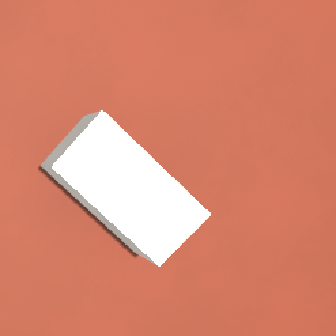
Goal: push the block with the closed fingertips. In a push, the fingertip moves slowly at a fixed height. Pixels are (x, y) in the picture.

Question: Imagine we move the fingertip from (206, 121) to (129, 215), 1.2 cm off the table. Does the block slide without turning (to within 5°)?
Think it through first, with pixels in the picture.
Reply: In the picture, it goes mostly down.
The center of mass is at (120, 188). Projected to the push's height, it's at (116, 187).
The push's line passes right of the center of mass.
Pushing down, right of the center of mass, turns it clockwise.
Answer: No
